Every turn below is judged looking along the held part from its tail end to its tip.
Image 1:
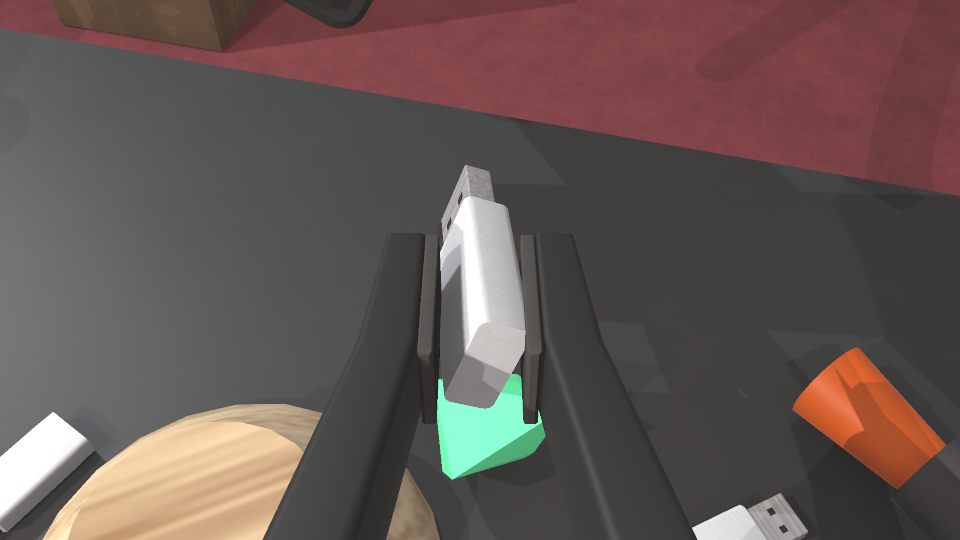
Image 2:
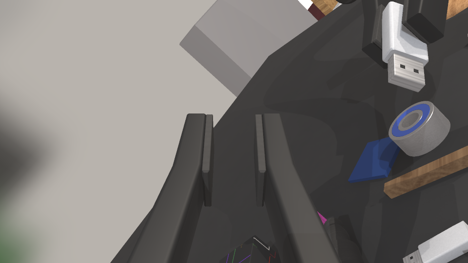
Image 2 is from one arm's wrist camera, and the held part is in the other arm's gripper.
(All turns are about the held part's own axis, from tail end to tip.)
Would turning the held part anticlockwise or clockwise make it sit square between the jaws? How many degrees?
21 degrees anticlockwise

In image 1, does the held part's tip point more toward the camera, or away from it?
Away
